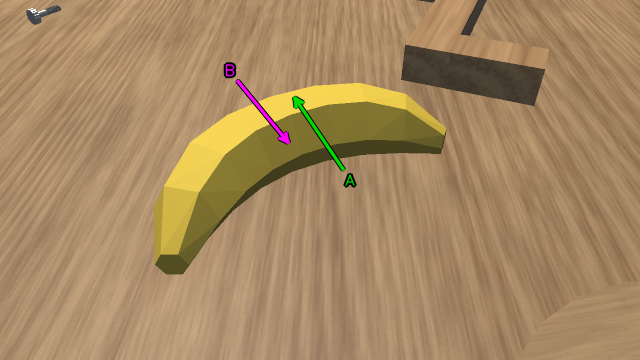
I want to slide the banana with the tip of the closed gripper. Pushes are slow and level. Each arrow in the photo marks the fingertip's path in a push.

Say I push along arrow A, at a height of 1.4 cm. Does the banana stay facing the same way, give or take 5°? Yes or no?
No
